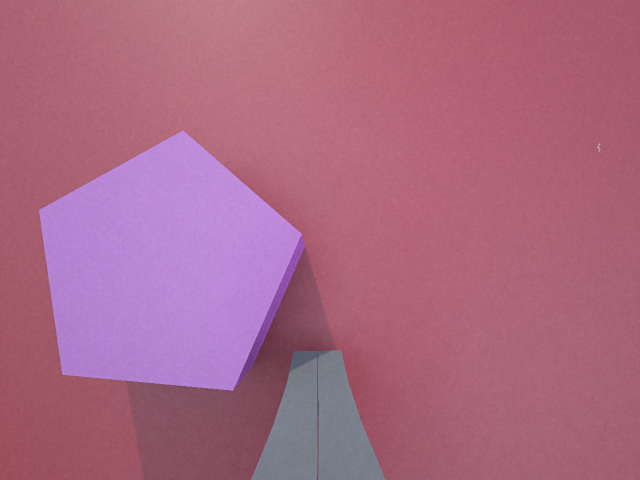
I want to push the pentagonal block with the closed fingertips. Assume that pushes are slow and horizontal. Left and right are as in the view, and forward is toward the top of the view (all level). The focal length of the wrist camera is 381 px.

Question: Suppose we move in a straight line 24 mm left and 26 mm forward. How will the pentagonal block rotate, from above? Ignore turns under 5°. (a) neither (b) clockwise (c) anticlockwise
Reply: c

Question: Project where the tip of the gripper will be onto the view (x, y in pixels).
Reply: [240, 274]

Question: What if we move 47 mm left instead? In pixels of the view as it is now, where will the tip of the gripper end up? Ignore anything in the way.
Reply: [162, 362]

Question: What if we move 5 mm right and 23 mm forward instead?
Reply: [335, 285]

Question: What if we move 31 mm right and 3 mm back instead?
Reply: [420, 372]
